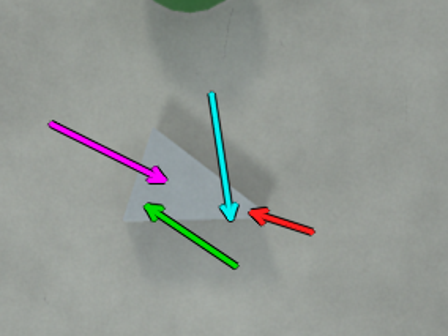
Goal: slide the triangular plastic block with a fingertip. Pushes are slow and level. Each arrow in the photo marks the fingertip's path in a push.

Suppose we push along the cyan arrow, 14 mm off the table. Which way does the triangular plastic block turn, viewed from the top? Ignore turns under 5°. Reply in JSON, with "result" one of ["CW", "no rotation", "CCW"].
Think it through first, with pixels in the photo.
The push goes from (211, 94) to (230, 218).
In the photo, it goes mostly down.
The center of mass is at (180, 190).
The push's line passes right of the center of mass.
Pushing down, right of the center of mass, turns it clockwise.
Answer: {"result": "CW"}
